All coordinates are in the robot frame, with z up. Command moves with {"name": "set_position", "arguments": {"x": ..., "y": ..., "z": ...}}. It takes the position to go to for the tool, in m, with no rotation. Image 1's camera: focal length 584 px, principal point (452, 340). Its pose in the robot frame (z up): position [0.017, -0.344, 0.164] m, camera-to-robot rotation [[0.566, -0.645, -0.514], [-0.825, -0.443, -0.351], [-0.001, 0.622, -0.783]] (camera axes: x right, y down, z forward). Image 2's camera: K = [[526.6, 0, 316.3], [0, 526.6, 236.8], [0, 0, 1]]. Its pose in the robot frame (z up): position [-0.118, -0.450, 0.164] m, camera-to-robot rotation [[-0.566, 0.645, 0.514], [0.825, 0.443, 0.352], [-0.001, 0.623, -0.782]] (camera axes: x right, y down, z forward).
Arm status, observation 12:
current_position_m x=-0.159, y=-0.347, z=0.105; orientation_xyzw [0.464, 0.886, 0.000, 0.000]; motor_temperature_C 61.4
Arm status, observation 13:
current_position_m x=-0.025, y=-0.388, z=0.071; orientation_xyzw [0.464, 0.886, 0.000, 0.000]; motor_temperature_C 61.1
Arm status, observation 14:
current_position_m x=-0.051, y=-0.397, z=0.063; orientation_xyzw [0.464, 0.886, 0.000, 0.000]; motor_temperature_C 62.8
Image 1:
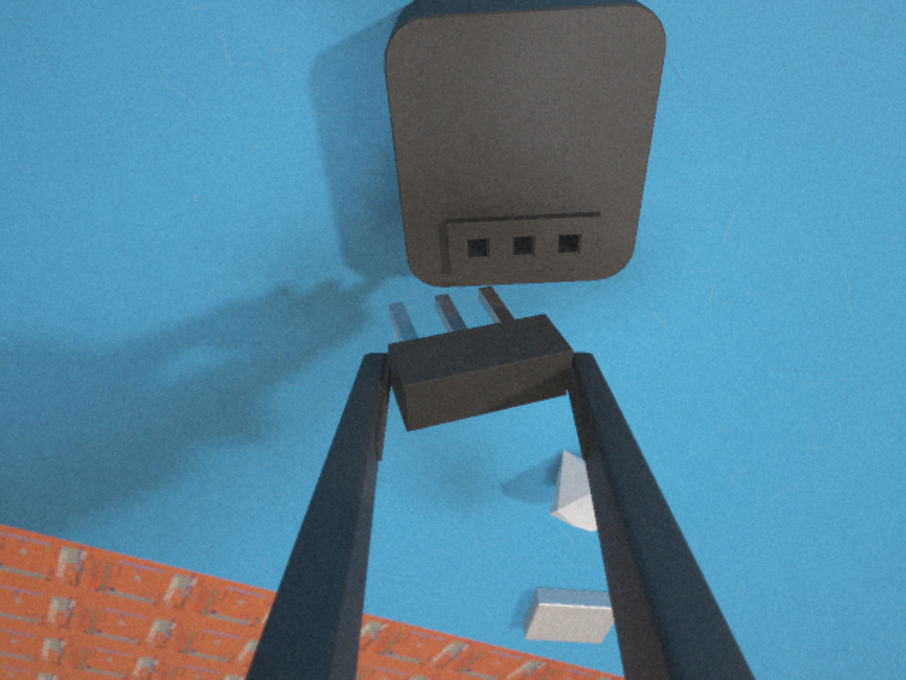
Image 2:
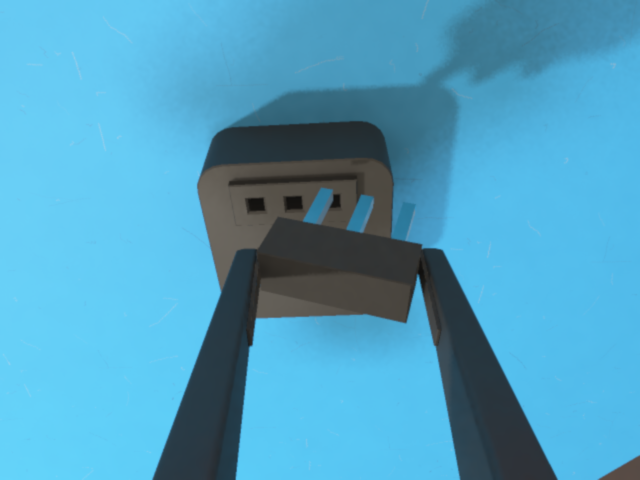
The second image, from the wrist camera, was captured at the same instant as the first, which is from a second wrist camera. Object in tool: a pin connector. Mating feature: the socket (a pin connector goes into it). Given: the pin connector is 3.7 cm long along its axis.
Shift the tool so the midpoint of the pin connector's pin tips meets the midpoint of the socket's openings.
{"name": "set_position", "arguments": {"x": -0.031, "y": -0.410, "z": 0.052}}
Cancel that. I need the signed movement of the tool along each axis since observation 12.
x=0.108, y=-0.050, z=-0.042
